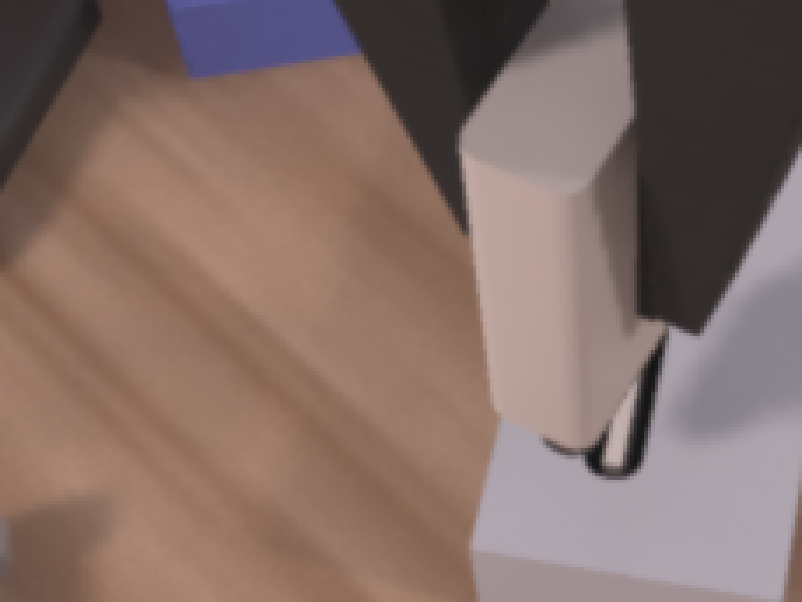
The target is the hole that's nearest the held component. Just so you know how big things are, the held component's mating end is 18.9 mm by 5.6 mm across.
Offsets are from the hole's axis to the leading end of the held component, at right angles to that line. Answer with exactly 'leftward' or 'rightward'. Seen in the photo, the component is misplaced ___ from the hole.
leftward

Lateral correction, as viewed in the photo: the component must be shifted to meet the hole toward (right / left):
Right

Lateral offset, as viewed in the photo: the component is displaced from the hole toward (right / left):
Left

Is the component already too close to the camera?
Yes

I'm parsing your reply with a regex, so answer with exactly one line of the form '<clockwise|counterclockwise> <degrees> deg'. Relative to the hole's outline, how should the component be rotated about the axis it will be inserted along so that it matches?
counterclockwise 18 deg

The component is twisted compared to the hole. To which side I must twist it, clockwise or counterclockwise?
Counterclockwise
